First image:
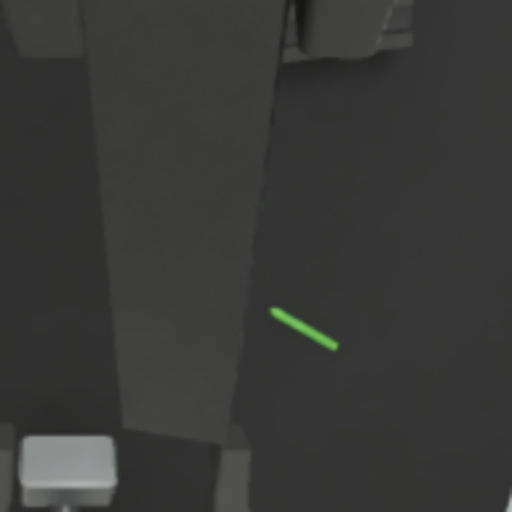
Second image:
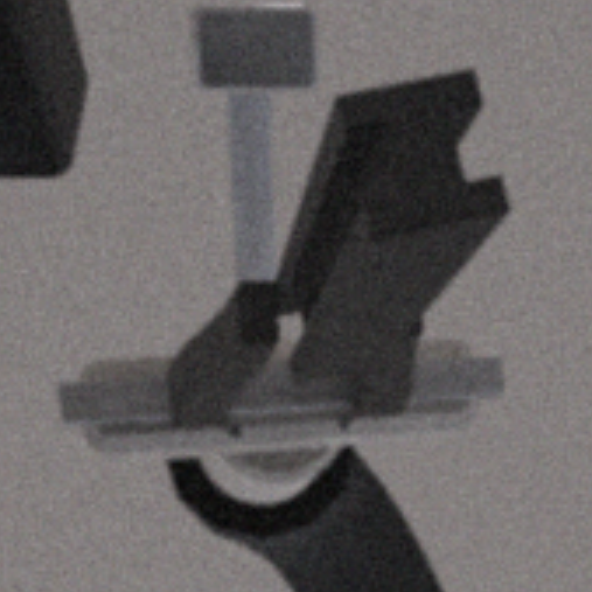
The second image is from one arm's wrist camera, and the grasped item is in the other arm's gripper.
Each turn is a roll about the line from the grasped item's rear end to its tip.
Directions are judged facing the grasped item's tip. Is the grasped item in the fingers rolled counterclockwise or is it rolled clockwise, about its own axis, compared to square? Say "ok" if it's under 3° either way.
counterclockwise

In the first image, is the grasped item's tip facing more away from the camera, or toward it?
away

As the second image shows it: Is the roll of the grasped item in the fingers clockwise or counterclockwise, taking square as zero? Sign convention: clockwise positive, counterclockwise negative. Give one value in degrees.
-10

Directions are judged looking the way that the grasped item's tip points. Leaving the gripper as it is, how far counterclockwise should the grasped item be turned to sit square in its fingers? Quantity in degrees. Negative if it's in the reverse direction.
+10

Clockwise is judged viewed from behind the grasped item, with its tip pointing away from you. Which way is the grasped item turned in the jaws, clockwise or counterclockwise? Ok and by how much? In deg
clockwise, 10°
